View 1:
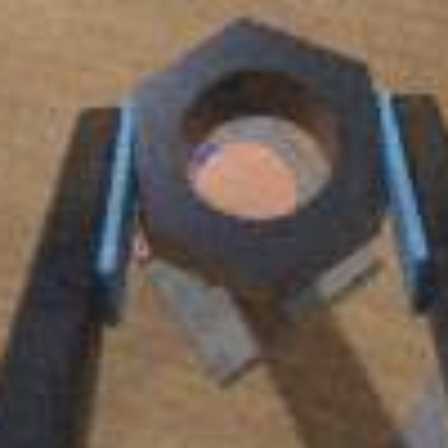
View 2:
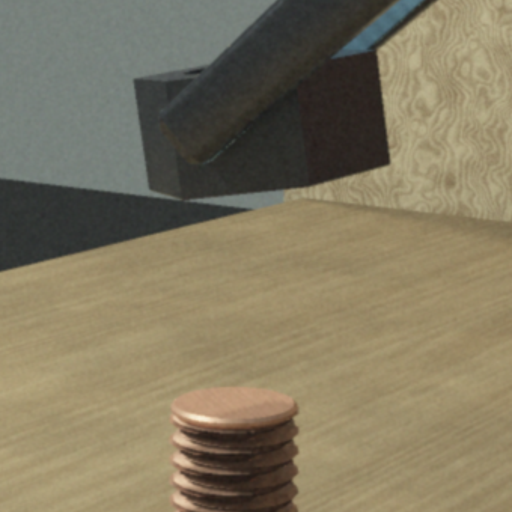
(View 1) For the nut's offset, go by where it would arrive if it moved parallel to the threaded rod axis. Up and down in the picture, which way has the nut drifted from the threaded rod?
Down
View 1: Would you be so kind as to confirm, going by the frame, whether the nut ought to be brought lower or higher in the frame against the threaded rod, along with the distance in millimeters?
Higher, 4.2 mm
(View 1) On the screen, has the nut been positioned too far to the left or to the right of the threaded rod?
It has been positioned too far to the right.
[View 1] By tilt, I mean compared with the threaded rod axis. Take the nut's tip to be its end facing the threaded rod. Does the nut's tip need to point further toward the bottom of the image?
No
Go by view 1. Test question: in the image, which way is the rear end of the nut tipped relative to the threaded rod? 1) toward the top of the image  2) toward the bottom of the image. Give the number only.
1
